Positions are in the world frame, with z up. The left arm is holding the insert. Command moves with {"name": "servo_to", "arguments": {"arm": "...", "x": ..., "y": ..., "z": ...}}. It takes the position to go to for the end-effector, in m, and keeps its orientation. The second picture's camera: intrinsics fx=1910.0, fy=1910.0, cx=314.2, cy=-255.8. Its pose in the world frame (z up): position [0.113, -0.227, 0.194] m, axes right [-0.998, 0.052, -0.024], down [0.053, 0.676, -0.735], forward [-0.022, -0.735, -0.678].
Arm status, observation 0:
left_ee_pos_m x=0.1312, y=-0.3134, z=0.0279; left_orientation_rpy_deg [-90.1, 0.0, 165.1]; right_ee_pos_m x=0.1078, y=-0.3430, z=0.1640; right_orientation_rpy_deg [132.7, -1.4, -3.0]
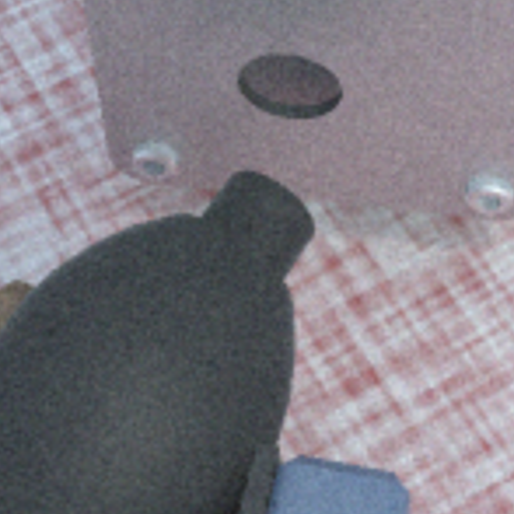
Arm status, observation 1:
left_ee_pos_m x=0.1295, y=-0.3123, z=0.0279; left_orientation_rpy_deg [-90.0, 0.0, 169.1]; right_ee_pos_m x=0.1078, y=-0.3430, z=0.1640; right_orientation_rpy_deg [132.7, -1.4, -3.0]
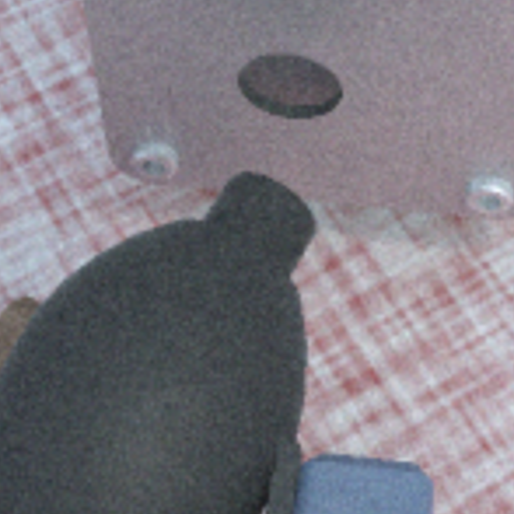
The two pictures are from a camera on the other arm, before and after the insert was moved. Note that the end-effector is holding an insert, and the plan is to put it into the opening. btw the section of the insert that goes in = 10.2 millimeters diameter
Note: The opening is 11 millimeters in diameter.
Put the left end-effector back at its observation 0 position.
{"name": "servo_to", "arguments": {"arm": "left", "x": 0.1312, "y": -0.3134, "z": 0.0279}}
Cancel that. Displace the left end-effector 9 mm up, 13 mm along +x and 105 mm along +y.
{"name": "servo_to", "arguments": {"arm": "left", "x": 0.1425, "y": -0.2073, "z": 0.0369}}
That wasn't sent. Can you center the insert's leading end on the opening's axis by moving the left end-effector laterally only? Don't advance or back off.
{"name": "servo_to", "arguments": {"arm": "left", "x": 0.1298, "y": -0.3124, "z": 0.0293}}
